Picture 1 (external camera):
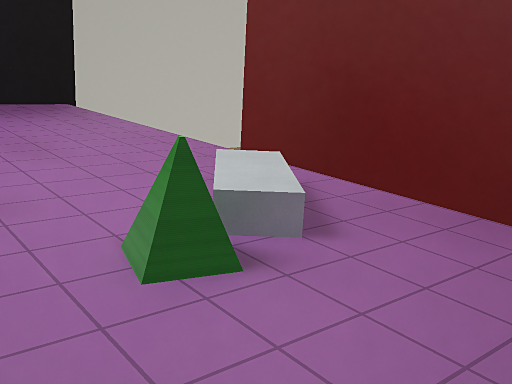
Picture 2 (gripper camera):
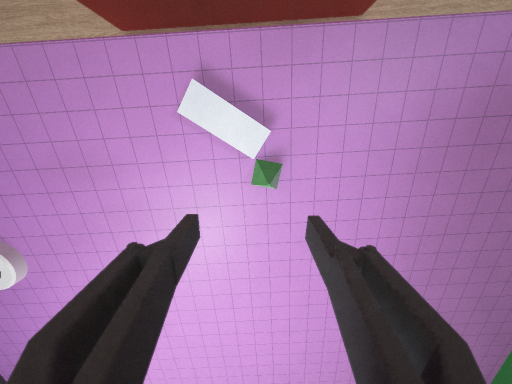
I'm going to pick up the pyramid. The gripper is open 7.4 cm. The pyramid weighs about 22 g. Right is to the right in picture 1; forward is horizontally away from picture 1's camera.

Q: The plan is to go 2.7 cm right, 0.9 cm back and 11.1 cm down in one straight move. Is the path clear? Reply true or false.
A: true
